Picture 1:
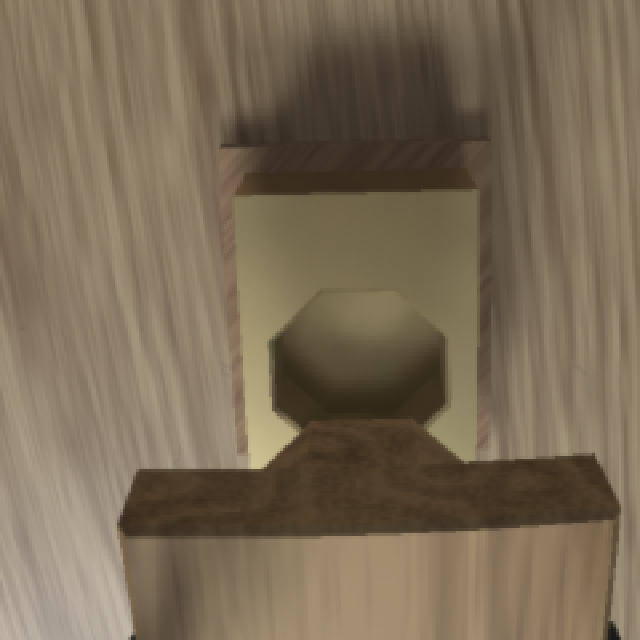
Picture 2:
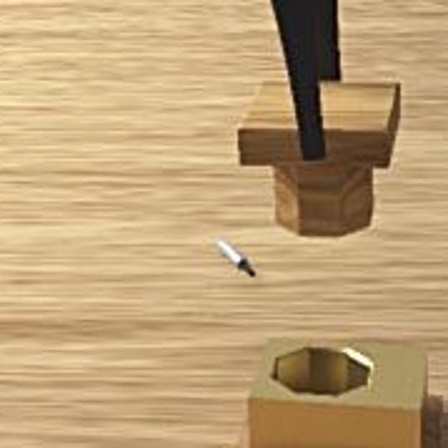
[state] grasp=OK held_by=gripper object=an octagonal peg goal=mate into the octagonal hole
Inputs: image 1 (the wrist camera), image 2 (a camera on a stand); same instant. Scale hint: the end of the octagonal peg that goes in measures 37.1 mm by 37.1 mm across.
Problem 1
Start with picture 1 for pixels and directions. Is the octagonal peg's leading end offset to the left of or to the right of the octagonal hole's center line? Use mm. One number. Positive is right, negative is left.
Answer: 0.3
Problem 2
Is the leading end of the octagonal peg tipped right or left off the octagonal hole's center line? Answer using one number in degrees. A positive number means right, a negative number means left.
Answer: -1
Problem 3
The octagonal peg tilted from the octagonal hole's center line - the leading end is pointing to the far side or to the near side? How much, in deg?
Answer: Near side, 1 degree
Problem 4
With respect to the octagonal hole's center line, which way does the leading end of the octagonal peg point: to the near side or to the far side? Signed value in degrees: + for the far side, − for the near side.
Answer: -1
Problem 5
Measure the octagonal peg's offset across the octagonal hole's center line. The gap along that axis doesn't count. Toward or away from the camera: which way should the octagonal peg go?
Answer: Away from the camera
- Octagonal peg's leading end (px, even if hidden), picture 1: [364, 517]
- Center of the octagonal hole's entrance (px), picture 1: [360, 375]
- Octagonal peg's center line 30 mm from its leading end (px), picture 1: [370, 627]
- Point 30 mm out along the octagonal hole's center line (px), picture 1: [361, 431]
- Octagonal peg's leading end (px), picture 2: [325, 219]
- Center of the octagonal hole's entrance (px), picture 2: [321, 370]
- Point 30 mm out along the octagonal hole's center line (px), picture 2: [320, 304]
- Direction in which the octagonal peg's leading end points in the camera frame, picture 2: [0.07, 0.93, 0.35]
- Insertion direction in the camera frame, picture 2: [0.05, 0.94, 0.34]
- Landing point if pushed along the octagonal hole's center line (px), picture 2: [326, 371]
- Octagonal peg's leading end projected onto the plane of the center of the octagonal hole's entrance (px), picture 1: [361, 366]
